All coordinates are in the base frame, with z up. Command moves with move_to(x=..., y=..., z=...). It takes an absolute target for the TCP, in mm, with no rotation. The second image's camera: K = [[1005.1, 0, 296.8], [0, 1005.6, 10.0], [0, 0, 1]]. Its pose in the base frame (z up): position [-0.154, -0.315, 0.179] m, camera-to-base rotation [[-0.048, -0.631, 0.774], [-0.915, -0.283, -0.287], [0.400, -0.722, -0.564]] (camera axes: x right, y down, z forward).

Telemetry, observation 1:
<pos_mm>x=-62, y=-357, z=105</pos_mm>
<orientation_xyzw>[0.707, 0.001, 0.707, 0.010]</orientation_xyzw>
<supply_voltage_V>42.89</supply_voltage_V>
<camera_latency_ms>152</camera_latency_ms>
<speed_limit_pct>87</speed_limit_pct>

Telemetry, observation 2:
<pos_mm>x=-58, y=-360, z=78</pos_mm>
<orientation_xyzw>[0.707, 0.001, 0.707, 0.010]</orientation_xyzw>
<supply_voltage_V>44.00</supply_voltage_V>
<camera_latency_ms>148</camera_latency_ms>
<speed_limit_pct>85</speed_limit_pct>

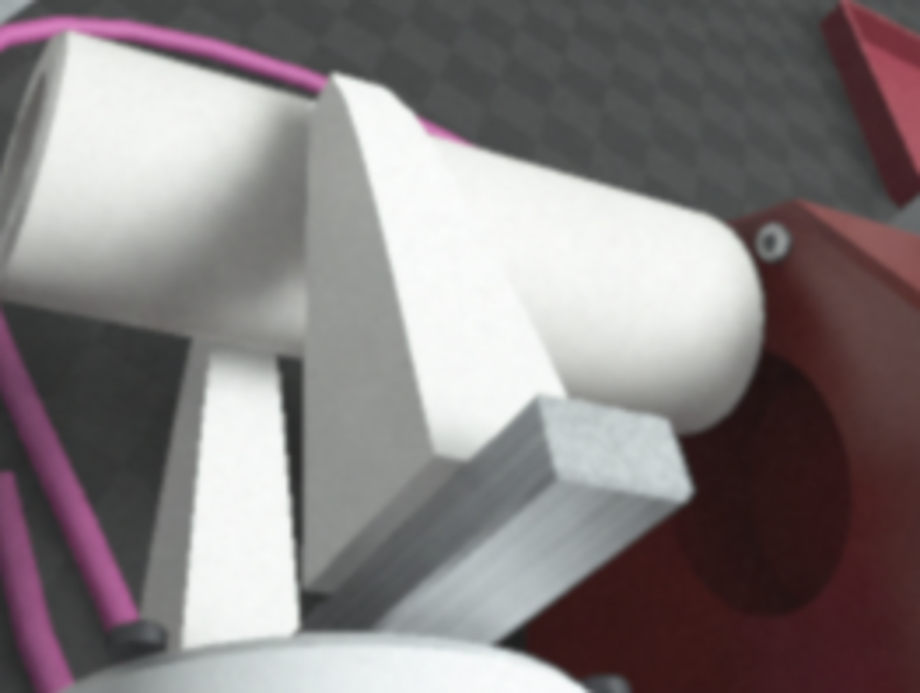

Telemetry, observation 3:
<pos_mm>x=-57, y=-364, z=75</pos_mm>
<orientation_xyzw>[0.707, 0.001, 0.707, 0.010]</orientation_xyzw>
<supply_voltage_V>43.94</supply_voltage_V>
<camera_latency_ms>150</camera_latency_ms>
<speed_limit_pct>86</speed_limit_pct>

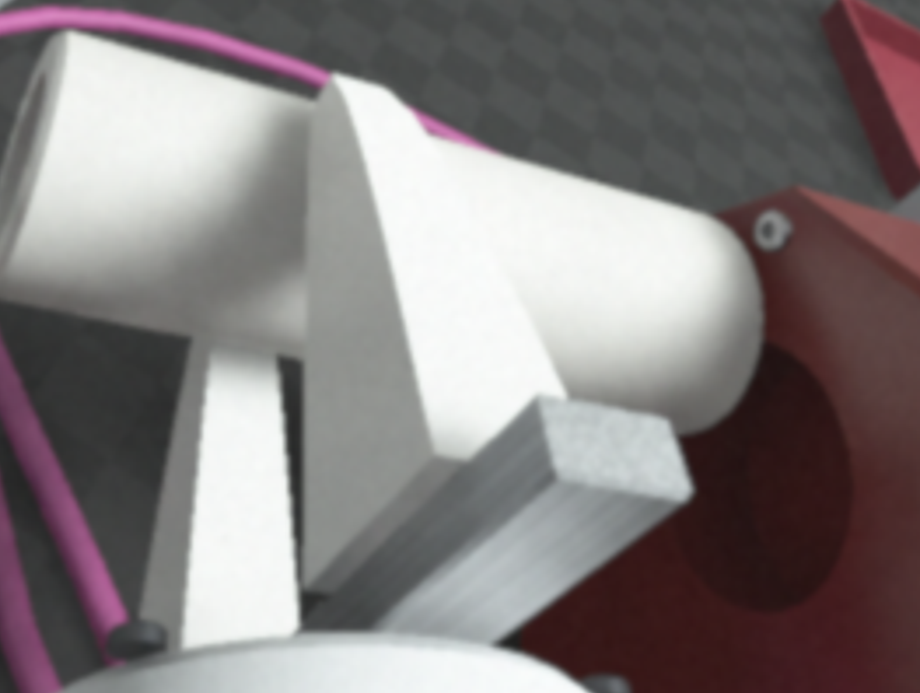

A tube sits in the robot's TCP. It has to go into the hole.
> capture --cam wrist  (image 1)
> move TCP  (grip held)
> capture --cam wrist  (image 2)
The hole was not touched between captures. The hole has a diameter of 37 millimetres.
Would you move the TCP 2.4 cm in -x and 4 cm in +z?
move_to(x=-81, y=-364, z=115)
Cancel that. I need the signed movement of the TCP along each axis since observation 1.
x=5, y=-7, z=-30
